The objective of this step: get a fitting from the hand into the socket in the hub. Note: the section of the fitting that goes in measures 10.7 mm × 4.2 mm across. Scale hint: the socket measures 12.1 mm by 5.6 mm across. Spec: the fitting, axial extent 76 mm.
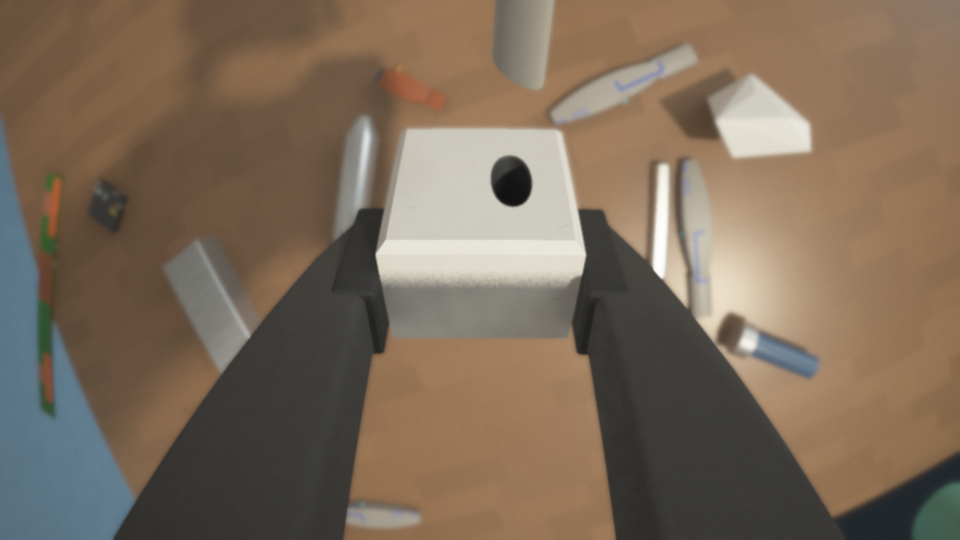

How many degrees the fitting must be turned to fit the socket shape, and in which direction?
27° clockwise
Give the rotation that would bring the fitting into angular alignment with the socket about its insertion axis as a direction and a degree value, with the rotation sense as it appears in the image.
clockwise 27 deg
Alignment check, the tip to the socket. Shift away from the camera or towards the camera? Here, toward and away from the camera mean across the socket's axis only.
Away
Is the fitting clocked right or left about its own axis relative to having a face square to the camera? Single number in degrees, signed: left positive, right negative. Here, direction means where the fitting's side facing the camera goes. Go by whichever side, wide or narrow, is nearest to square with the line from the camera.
-32
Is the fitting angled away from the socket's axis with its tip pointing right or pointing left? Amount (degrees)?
3° left
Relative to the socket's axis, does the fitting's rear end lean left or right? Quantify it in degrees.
3° right
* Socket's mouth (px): [511, 179]
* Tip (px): [516, 70]
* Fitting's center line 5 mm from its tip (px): [520, 34]
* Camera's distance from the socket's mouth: 8.1 cm
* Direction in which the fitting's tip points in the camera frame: [-0.04, 0.65, 0.76]
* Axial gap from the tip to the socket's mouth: 19.4 mm
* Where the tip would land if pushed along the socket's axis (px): [511, 191]
